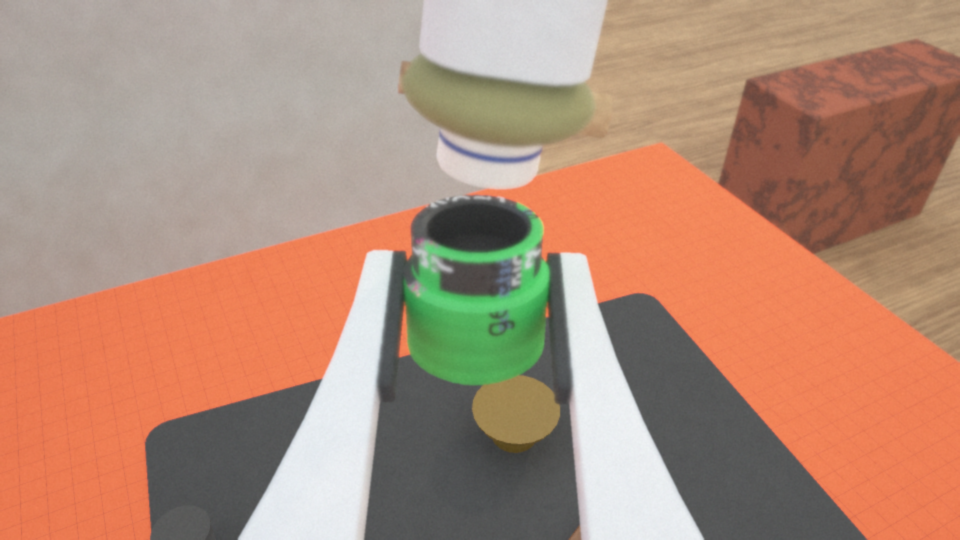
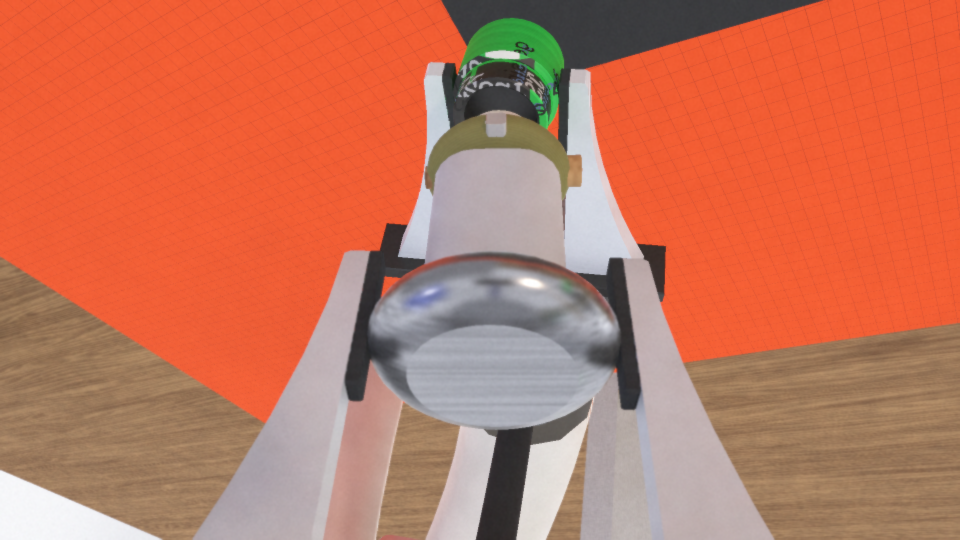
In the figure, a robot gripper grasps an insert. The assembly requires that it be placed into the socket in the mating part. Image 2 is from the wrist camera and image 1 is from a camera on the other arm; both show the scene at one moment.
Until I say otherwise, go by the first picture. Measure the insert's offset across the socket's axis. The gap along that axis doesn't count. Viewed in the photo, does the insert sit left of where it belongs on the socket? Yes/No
No

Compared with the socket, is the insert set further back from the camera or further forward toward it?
Further back

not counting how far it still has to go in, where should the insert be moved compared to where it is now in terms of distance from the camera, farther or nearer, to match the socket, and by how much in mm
nearer, 2 mm

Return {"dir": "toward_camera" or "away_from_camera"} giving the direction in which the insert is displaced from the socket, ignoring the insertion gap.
{"dir": "away_from_camera"}

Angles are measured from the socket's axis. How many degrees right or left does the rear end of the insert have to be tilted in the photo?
8° left.

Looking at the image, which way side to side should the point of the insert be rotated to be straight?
Right

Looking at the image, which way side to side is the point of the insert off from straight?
Left
